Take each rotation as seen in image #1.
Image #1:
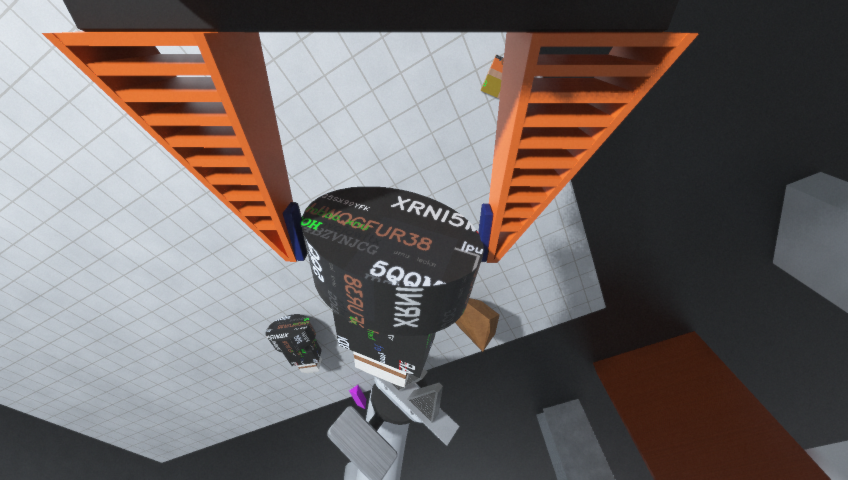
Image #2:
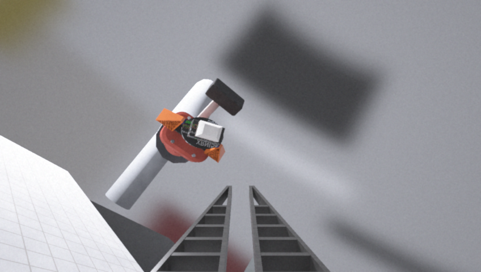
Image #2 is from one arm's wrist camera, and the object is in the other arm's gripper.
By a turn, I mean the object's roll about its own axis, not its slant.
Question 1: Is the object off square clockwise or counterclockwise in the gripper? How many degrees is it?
19° clockwise

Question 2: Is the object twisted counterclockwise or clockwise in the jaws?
clockwise
